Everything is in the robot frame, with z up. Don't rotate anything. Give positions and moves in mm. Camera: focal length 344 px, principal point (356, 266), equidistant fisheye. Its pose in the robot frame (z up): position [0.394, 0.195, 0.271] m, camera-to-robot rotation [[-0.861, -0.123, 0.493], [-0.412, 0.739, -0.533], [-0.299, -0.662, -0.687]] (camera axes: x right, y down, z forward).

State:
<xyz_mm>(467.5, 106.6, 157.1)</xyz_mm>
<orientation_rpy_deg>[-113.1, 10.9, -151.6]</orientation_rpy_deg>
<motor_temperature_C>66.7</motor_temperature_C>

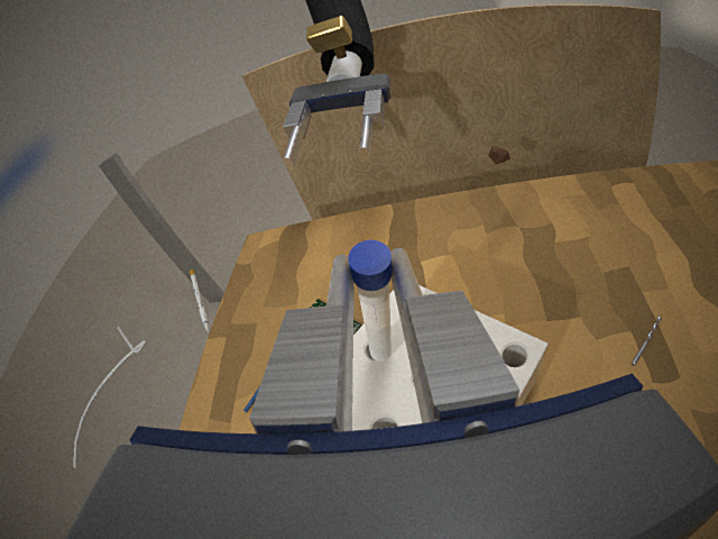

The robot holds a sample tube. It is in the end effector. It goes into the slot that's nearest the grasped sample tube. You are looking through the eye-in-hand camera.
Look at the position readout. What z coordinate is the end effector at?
157.1

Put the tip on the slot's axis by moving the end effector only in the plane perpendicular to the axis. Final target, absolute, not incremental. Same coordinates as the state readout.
(472.8, 103.5, 157.1)
